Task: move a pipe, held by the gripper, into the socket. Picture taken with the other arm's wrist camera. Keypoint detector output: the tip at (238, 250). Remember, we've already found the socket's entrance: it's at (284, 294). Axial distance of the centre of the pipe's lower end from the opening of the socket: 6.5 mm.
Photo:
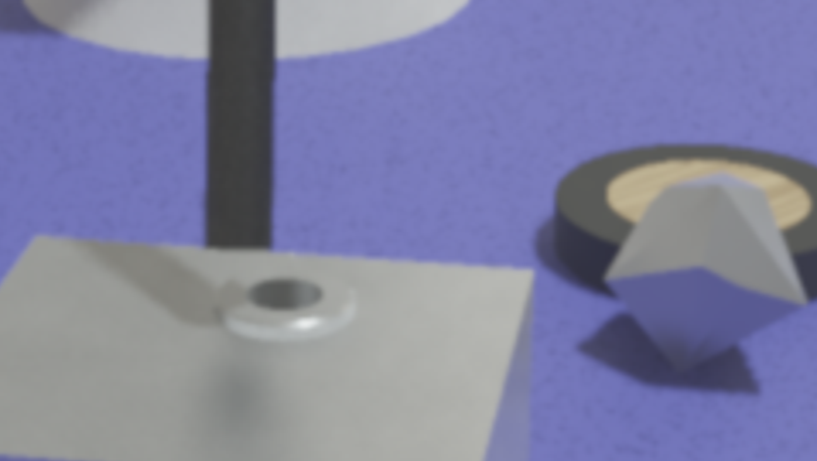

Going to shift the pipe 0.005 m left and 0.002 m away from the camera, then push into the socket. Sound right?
Not yet. That move goes the wrong way. Swing the pipe's tail end 23° towards the camera, pivoting on its tip. Move the pipe 0.005 m right and 0.002 m away from the camera. Then guide it straight in.
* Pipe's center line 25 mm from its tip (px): (241, 31)
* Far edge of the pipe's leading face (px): (238, 249)
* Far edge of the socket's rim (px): (283, 278)
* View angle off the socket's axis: 65°
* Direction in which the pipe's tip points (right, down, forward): [-0.01, 1.00, -0.03]
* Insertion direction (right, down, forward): [0.02, 0.93, 0.37]
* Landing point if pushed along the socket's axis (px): (239, 301)
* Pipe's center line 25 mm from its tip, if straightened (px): (234, 42)
